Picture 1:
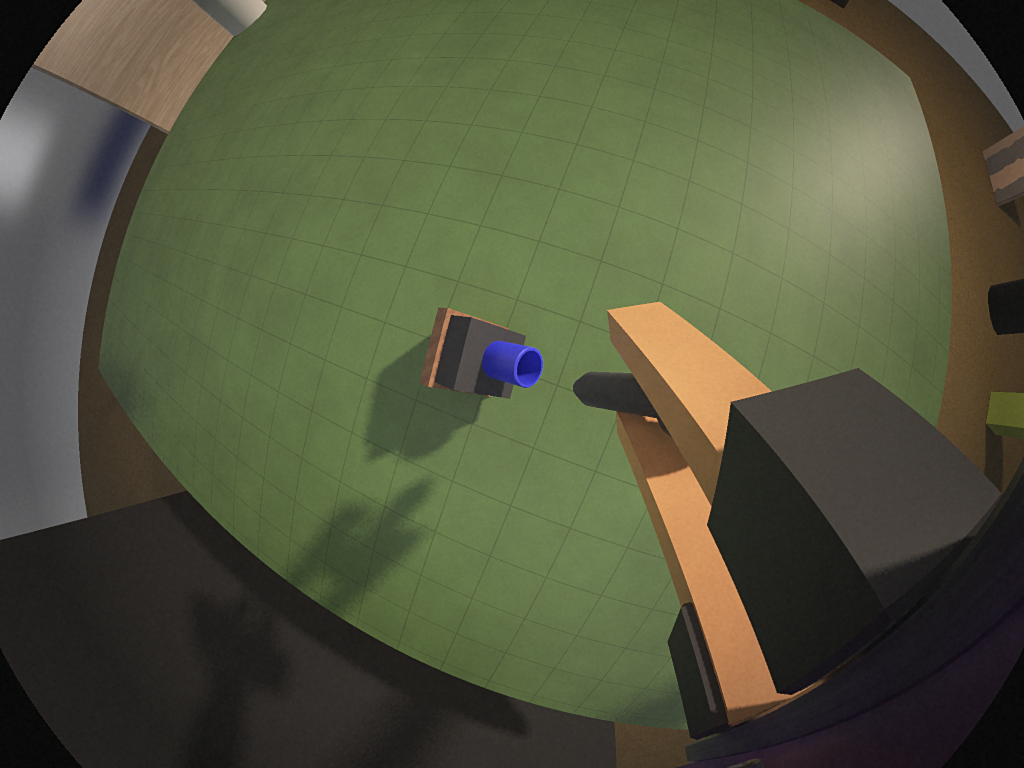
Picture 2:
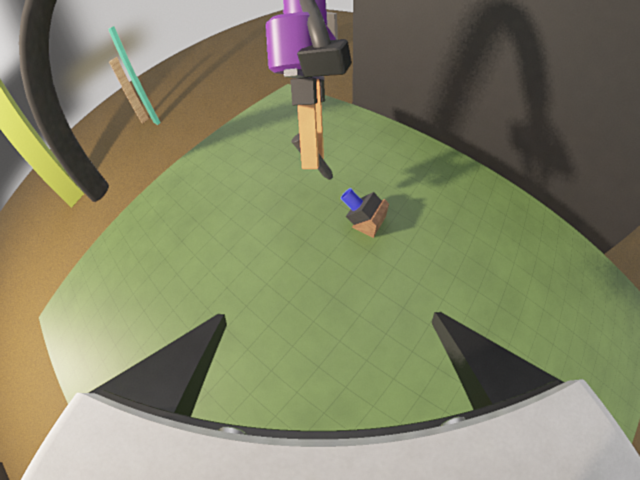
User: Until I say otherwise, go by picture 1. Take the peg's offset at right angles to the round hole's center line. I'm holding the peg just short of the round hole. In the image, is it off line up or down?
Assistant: down
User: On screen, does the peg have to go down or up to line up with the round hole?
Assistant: Up
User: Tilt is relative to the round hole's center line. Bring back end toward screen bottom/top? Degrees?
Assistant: Toward screen bottom, 5.4°
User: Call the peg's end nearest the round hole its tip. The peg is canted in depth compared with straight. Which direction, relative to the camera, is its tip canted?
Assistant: Away from the camera
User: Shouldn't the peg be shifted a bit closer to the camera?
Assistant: Yes
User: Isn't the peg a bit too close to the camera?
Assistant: No
